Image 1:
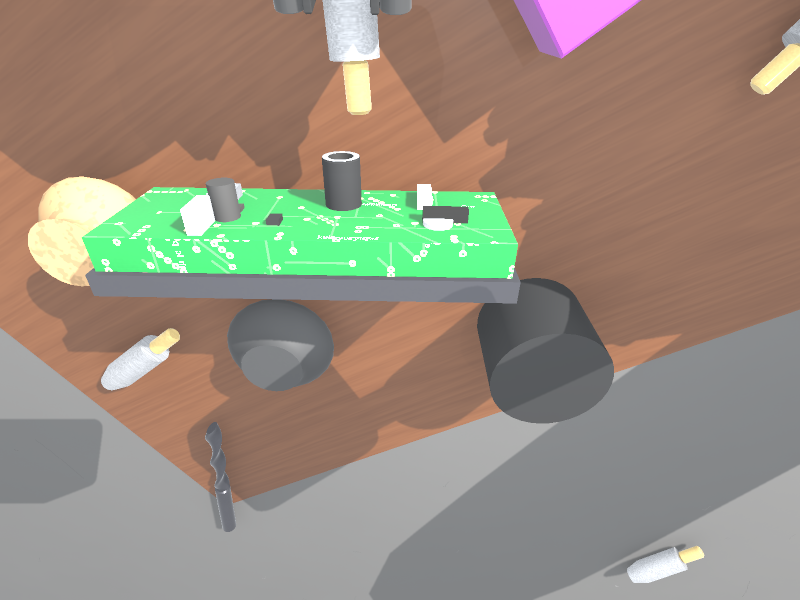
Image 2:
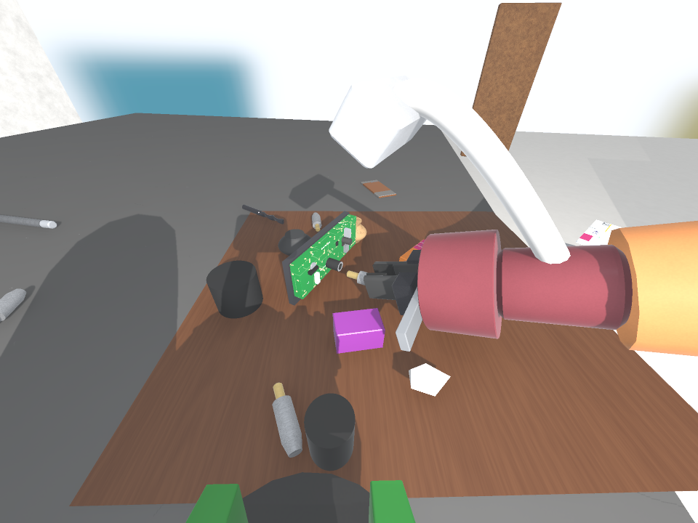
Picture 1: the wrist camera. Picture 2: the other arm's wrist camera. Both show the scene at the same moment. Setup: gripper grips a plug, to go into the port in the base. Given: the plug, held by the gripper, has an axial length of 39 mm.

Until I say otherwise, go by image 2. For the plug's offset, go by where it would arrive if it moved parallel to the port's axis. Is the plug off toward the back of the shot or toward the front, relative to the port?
Toward the front
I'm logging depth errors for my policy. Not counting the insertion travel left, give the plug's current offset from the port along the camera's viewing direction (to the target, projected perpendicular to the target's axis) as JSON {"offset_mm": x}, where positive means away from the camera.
{"offset_mm": -3.5}
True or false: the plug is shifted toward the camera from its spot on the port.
True
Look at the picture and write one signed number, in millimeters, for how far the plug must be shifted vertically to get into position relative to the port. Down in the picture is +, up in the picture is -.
-3.5 mm
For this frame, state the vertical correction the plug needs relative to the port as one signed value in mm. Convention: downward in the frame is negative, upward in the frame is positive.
+3.5 mm
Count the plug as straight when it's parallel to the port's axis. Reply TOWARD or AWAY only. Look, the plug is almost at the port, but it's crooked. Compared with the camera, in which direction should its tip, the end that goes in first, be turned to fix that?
AWAY
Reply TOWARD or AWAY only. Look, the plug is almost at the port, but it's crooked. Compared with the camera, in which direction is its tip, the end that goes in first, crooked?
TOWARD
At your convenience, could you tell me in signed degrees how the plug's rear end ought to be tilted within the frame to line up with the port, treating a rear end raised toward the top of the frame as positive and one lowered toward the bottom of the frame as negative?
-2°
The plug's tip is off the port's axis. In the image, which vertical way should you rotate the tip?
Up
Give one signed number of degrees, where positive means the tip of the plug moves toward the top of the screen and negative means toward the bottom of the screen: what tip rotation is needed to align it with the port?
2
